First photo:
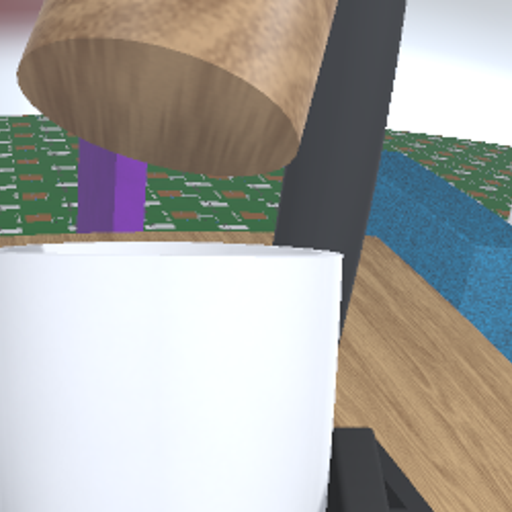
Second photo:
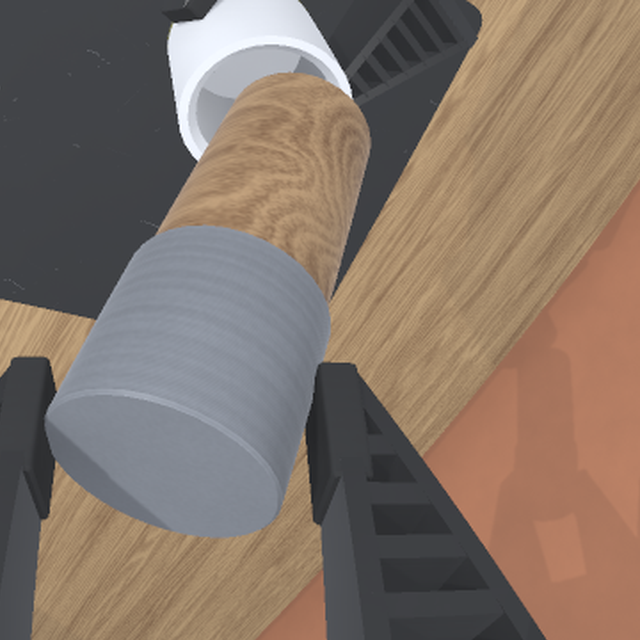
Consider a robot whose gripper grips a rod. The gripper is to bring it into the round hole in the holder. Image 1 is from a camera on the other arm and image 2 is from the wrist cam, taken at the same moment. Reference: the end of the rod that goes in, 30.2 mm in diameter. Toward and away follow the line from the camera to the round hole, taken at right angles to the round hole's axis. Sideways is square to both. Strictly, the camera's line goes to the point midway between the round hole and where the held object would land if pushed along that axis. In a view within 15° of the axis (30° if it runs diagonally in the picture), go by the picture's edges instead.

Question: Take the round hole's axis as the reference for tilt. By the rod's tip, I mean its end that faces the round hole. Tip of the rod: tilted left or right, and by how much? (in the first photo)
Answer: Left by 15°
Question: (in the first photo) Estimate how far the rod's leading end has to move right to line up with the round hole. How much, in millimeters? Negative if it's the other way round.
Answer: 1
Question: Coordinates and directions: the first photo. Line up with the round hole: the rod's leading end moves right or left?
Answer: right
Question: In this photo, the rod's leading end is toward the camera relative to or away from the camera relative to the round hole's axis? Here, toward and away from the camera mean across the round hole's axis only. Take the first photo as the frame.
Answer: toward
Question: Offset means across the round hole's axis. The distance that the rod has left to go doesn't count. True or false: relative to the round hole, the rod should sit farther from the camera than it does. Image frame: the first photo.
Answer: True
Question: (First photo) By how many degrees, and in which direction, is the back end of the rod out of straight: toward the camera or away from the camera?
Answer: 18°, away from the camera
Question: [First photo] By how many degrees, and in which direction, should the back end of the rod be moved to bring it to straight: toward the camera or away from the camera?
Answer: 18°, toward the camera
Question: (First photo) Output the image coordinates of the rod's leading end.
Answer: (155, 114)
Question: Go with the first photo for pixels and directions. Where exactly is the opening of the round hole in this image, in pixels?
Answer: (161, 247)
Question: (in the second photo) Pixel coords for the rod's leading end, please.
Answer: (298, 136)
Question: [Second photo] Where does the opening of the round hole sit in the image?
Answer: (266, 114)
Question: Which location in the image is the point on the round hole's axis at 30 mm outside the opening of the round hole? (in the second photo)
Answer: (292, 190)
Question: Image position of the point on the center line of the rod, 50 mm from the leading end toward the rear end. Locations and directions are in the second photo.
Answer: (232, 293)
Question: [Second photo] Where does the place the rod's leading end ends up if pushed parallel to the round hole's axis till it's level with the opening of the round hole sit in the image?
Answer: (285, 104)
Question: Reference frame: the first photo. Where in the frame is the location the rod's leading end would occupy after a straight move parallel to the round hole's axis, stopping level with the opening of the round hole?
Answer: (154, 248)
